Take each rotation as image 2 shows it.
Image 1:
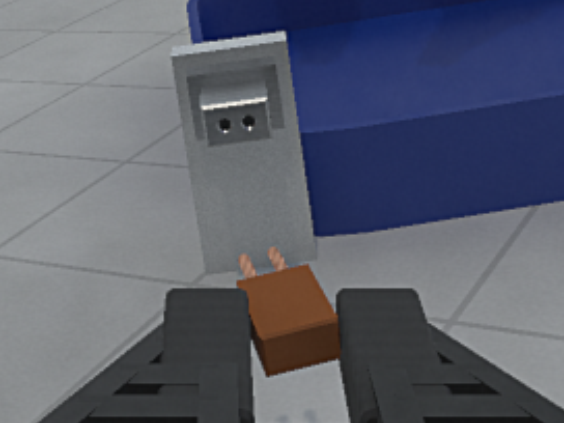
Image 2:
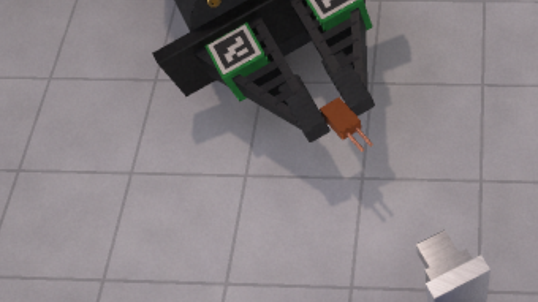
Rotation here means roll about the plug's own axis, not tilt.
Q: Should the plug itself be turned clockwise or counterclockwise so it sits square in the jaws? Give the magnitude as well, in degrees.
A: Counterclockwise, 10 degrees
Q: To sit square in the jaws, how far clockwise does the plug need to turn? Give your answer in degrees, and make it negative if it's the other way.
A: -10
